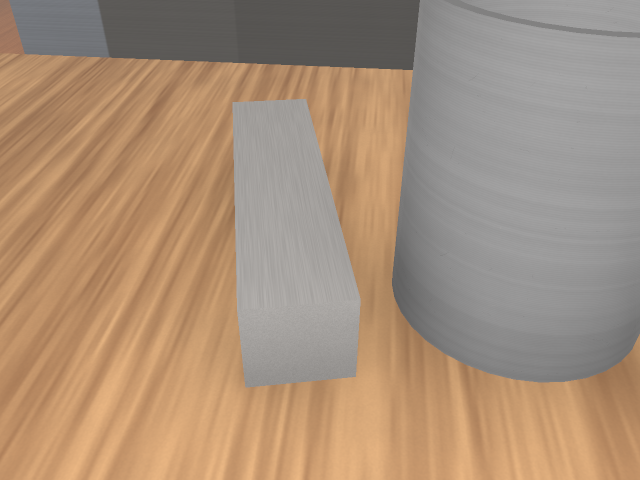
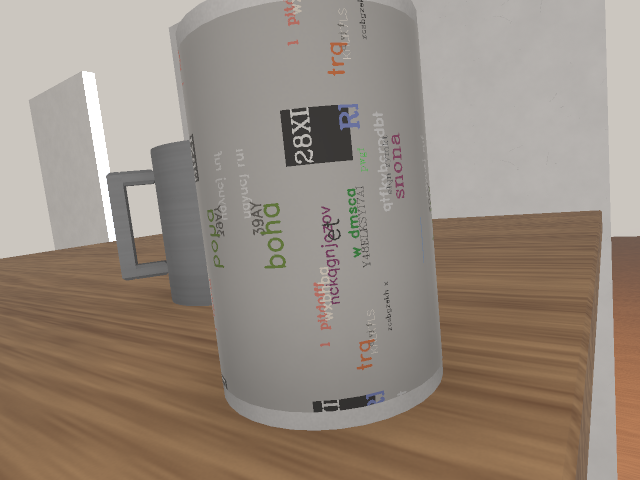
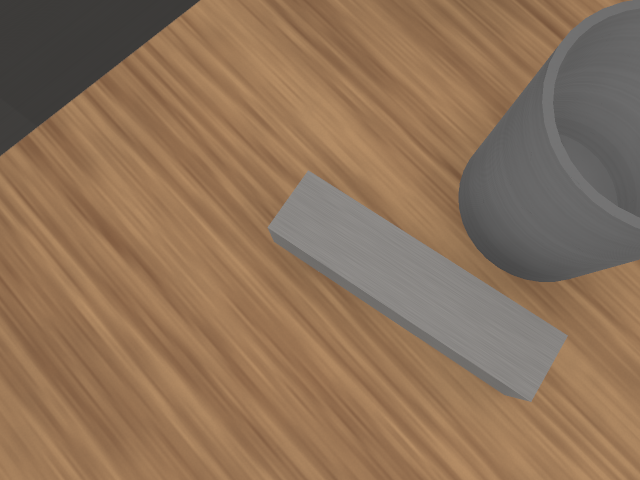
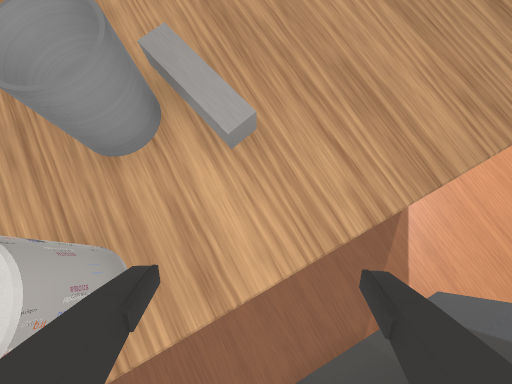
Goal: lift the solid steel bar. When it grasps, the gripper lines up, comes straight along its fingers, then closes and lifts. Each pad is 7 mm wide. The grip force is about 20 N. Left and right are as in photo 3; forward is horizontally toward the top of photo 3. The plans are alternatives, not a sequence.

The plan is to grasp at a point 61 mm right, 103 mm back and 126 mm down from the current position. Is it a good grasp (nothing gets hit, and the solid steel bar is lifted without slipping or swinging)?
No.

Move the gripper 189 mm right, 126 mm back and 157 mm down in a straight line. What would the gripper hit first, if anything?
The mug

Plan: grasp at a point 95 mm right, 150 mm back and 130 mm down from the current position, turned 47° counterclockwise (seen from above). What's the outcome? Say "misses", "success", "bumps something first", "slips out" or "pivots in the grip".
success

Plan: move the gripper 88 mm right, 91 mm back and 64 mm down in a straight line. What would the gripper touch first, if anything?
Nothing

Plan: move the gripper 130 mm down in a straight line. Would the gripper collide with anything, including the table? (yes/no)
no

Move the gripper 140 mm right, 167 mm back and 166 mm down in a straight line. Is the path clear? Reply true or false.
false

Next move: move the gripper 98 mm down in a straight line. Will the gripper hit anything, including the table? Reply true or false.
false
